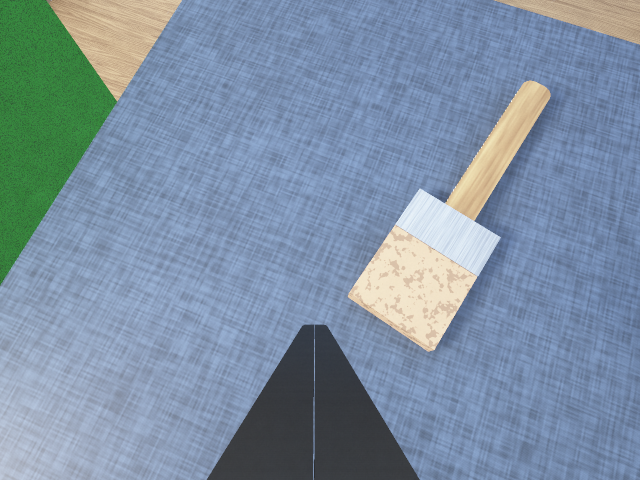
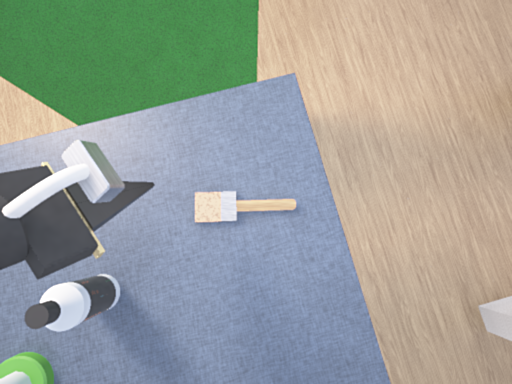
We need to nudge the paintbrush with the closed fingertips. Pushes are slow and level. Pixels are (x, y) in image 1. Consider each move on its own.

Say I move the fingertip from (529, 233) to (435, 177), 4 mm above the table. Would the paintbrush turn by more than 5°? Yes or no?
Yes

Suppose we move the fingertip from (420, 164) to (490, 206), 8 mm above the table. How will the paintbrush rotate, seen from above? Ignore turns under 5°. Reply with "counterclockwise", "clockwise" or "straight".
clockwise

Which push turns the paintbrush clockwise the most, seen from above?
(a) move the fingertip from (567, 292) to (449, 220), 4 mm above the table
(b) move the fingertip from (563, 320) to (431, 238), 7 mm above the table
(b)

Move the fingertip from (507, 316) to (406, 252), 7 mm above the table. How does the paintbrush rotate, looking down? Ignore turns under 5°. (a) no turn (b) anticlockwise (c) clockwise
c

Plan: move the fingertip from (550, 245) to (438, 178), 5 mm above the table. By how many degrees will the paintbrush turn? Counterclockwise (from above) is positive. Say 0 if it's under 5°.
23

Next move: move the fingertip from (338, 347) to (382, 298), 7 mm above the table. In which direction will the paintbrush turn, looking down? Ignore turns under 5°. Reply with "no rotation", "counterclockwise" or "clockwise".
no rotation

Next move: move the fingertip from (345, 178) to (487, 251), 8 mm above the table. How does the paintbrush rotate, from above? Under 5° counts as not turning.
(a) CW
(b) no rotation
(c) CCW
c

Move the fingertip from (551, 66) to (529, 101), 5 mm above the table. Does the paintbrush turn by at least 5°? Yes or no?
No

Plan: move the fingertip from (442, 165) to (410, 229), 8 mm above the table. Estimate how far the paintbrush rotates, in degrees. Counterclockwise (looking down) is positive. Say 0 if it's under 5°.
14

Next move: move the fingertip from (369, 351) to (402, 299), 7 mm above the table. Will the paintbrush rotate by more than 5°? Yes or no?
No

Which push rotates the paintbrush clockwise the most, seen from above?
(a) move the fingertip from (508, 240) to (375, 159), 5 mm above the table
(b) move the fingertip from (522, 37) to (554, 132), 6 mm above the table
(b)
